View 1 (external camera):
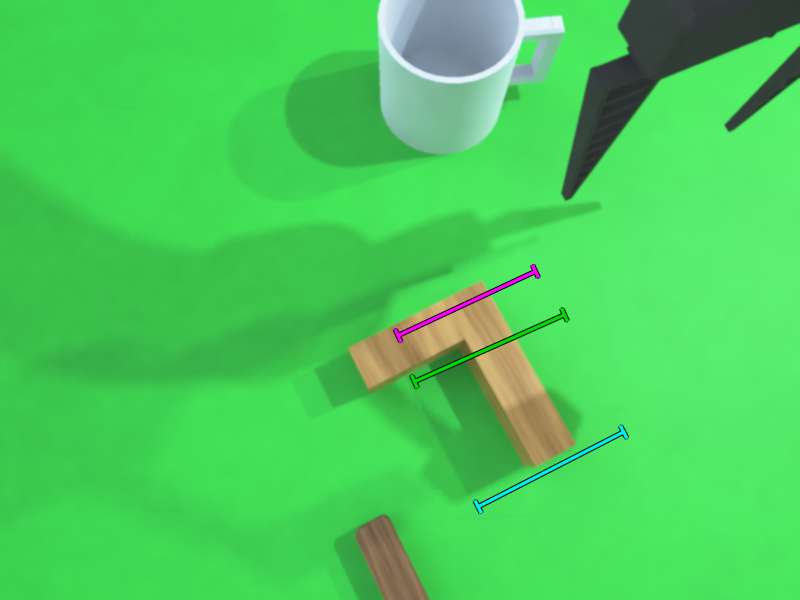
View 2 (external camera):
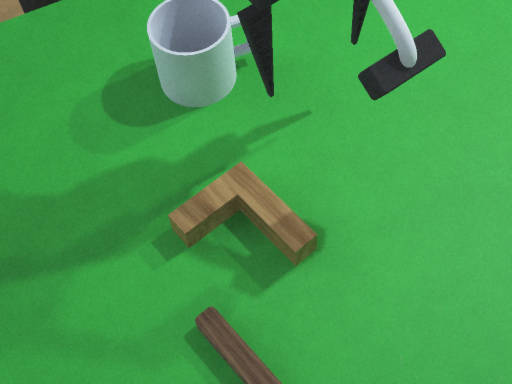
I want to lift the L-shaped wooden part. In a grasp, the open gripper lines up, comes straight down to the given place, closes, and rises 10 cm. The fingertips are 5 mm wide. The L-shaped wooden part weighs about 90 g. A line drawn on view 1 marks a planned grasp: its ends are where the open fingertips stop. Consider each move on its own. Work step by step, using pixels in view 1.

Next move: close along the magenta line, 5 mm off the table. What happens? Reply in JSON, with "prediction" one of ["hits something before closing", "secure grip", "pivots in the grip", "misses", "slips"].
Open fingertips: (398, 335) and (535, 271)
Way in: a finger hits the L-shaped wooden part at (394, 333).
Answer: {"prediction": "hits something before closing"}

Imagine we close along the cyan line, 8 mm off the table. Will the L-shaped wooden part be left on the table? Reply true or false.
Open fingertips: (478, 506) and (623, 432)
Way in: clear.
Between the pads: nothing. They close 5 mm to the side of it.
Answer: true
